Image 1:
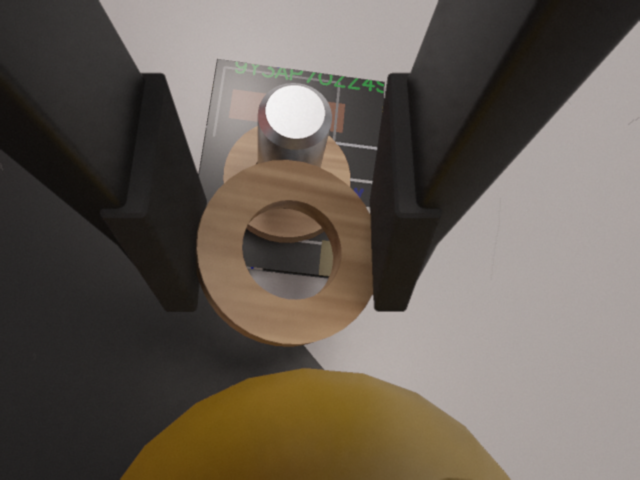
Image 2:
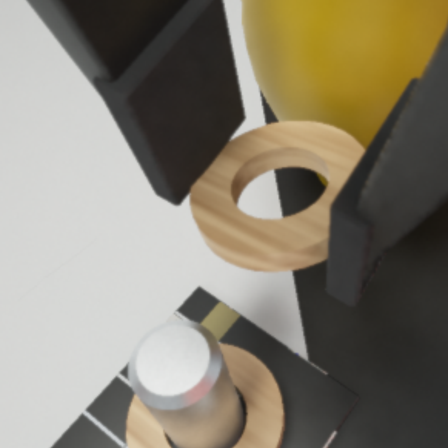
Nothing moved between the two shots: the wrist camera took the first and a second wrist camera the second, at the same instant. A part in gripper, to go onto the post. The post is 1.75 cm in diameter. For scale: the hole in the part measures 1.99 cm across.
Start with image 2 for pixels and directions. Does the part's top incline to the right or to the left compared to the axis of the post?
left

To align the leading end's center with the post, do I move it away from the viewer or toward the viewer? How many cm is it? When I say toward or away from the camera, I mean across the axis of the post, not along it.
2.34 cm toward

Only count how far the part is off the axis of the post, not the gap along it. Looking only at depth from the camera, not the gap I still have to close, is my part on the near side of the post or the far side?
It's on the far side.

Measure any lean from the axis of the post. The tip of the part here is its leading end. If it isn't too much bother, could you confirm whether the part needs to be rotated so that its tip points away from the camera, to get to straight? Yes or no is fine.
Yes

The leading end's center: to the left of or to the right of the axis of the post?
right

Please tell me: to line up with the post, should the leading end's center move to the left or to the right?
left
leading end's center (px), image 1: (286, 255)
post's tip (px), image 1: (295, 111)
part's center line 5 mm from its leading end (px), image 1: (292, 249)
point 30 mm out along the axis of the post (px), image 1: (305, 30)
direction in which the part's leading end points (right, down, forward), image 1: [-0.29, 0.23, 0.93]
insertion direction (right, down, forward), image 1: [-0.10, 0.29, 0.95]
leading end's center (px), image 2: (285, 200)
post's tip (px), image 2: (172, 359)
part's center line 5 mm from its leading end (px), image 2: (280, 183)
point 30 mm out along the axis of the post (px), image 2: (131, 284)
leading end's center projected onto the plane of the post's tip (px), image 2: (286, 219)
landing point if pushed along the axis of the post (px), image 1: (284, 265)
